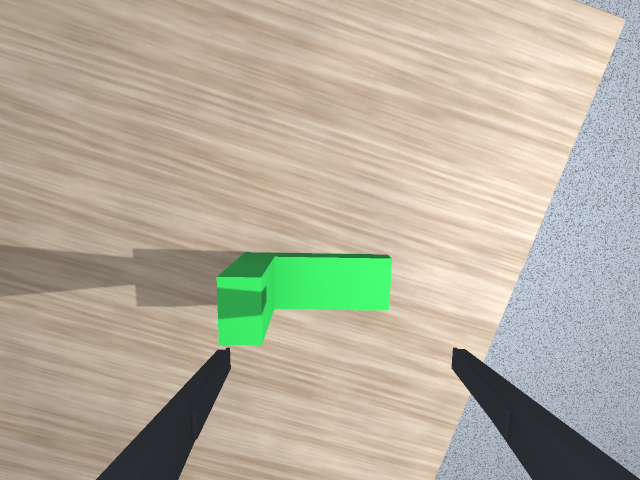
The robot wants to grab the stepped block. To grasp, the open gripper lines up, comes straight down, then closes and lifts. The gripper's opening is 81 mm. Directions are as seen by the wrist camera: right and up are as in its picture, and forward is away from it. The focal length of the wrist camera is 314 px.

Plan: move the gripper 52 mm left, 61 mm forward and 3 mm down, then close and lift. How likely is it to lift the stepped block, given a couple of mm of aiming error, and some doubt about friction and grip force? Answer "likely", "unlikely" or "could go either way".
likely

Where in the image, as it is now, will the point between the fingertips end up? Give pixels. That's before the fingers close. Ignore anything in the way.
(240, 322)

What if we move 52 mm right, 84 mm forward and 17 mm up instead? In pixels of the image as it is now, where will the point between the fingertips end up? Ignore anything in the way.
(414, 281)

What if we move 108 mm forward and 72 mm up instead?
(331, 199)

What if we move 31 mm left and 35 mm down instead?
(258, 454)

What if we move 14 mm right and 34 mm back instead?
(406, 406)
